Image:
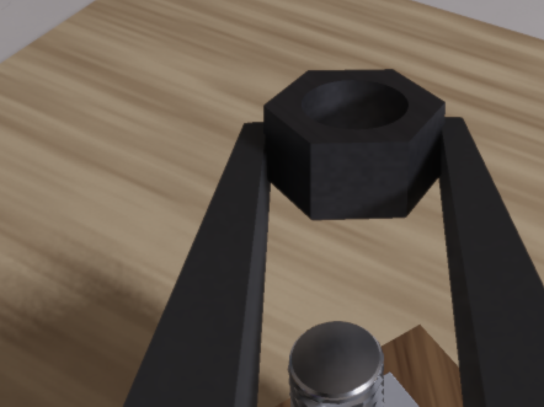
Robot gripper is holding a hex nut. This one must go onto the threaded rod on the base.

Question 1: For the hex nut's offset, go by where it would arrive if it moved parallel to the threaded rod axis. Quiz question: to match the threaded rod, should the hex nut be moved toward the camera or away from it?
Toward it

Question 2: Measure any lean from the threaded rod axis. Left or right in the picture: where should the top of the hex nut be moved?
Left

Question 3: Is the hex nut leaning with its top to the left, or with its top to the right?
Top to the right

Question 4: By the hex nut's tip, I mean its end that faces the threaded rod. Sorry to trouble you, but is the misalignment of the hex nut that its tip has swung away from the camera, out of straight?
No

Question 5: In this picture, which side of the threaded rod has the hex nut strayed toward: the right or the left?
It has strayed toward the right.

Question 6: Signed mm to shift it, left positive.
2.4 mm

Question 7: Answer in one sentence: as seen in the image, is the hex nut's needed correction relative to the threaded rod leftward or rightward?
Its needed correction is leftward.
